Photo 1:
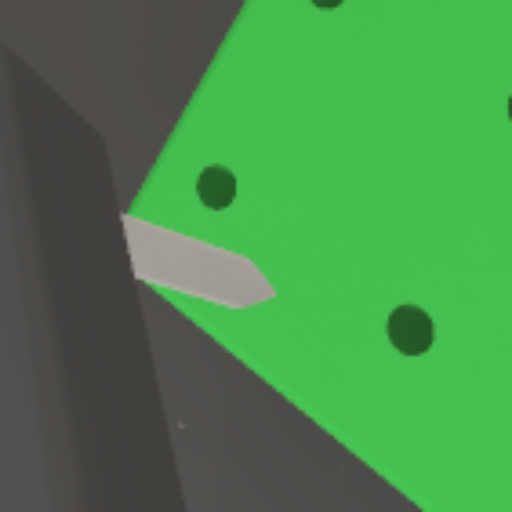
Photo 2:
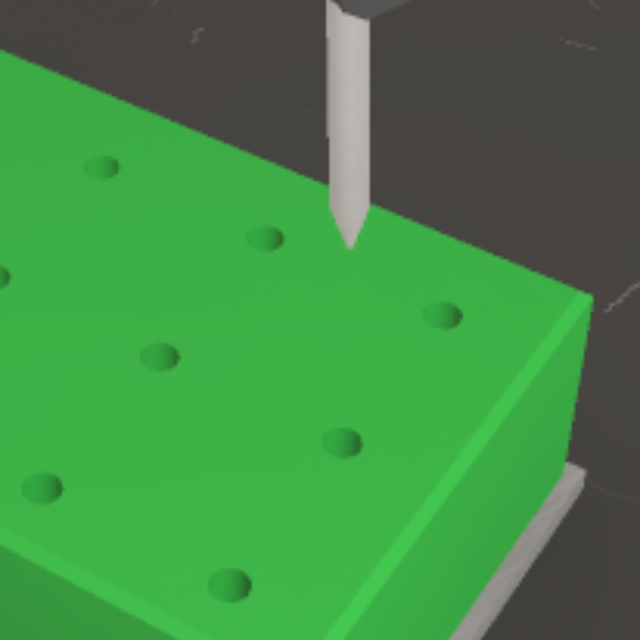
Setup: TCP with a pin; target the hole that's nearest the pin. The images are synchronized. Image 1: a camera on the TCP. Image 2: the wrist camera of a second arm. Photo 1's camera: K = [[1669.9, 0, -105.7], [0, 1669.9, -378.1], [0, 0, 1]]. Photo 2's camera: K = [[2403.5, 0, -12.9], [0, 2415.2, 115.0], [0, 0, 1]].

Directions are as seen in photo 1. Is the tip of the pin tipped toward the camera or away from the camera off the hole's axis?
toward

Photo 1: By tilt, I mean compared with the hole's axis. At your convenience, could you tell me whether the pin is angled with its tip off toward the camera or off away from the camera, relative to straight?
Toward

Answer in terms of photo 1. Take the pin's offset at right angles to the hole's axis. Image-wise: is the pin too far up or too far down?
Too far up

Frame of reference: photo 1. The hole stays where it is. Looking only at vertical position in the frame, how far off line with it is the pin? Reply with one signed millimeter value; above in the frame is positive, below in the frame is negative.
+1 mm

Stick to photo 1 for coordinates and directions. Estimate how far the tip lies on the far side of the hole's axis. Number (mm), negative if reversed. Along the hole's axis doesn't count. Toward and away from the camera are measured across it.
0

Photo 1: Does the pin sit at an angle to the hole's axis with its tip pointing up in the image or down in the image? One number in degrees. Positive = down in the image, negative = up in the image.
3

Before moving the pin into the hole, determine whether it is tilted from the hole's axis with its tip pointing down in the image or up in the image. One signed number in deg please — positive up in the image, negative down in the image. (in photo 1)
-3
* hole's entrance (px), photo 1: (410, 329)
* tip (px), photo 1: (272, 293)
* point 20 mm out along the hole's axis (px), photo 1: (315, 311)
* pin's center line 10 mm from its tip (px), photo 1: (206, 271)
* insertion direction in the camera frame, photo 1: [0.59, 0.37, 0.72]
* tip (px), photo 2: (349, 246)
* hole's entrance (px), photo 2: (341, 442)
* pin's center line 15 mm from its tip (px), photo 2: (349, 127)
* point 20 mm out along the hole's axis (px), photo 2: (353, 298)
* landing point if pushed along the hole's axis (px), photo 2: (334, 444)
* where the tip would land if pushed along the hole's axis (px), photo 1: (406, 319)

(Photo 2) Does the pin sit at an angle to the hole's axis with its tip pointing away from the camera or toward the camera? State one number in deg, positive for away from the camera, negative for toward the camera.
3

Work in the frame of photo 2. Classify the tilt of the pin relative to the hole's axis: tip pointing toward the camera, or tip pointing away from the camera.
away

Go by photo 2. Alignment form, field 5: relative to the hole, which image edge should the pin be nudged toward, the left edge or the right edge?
Right edge

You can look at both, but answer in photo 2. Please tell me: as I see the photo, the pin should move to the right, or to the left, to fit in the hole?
To the right
